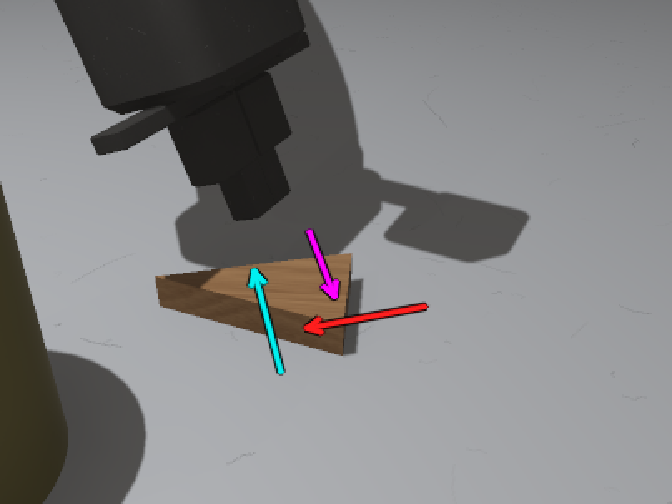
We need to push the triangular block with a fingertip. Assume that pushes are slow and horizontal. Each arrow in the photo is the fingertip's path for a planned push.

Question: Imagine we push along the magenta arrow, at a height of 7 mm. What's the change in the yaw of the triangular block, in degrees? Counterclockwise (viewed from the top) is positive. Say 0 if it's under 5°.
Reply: -45
